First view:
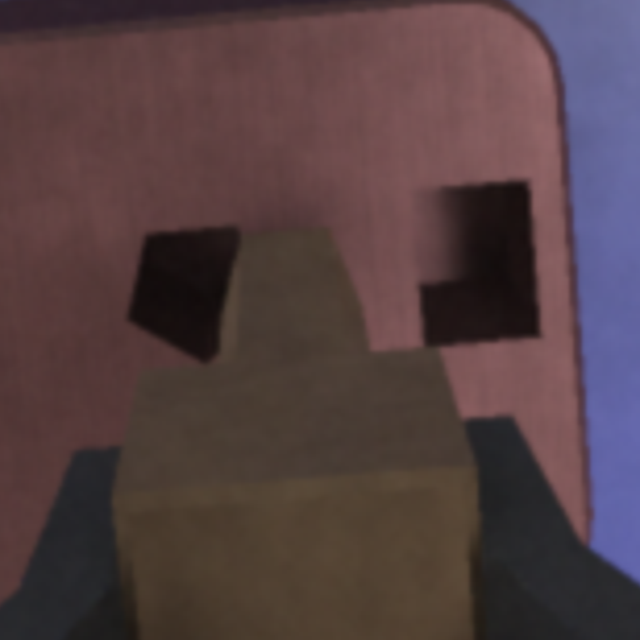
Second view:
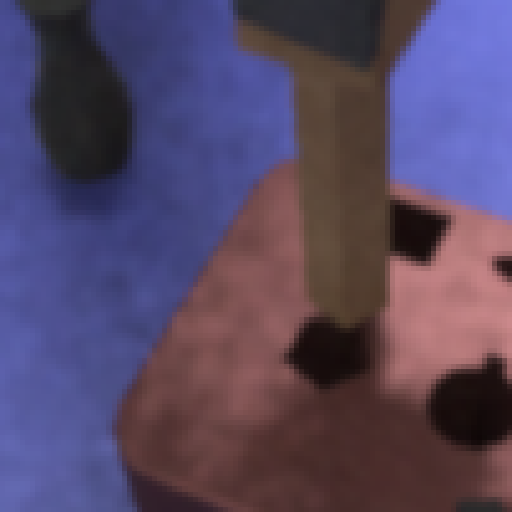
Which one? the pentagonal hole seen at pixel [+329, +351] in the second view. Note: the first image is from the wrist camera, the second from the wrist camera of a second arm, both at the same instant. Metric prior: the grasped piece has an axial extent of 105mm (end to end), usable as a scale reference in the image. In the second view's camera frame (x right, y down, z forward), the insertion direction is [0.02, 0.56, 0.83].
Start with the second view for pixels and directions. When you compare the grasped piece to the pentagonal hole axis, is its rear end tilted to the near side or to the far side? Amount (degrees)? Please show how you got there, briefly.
Tip at [350, 292]
50 mm back along its center line: [344, 122]
If it were straight, that would be at [344, 122]
The difference has a component of 0.0 px to the far side
At about 4.3 px/mm, that's 0.0 / 4.3 = 0.0 mm
Its rear end leans asin(0.0 / 50) = 0° that way
Answer: 0°
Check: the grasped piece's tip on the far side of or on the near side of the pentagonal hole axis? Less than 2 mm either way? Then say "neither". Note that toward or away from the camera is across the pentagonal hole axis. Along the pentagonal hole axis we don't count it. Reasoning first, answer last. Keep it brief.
The second view: tip at [350, 292], pentagonal hole at [329, 351]
The first view: tip at [290, 288], pentagonal hole at [197, 290]
Let g be the gap along the axis, d the offset away from the second view's camera, and s the offset to the right in the second view
s ≈ 4.7 mm
In the second view it looks 11.5 mm out along the axis: 0.55 g + 0.83 d - 0.01 s = 11.5
In the first view it looks -1.7 mm out along the axis: 0.24 g - 0.63 d + 0.74 s = -1.7
Solving: g = 5.5 mm, d = 10.3 mm
Answer: far side
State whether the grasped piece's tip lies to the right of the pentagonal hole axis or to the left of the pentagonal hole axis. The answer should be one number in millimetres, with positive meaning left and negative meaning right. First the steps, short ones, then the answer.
Tip at [350, 292], pentagonal hole at [329, 351]
Gap along the axis ≈ 5.4 mm
Pushed straight in, it lands at [350, 307]
Its miss has a component of 23.5 px right
Scale that way ≈ 4.98 px/mm
Offset = 23.5 / 4.98 = 4.7 mm
Answer: -4.7
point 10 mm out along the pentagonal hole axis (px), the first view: [194, 310]
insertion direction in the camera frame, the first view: [-0.02, -0.19, 0.98]
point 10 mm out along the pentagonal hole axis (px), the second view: [327, 322]
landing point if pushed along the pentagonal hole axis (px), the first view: [290, 277]
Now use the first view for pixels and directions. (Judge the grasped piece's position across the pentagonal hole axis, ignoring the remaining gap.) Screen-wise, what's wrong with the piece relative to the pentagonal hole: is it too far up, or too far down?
It's too far up on the screen.
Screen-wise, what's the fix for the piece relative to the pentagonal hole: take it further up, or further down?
Take it further down on the screen.
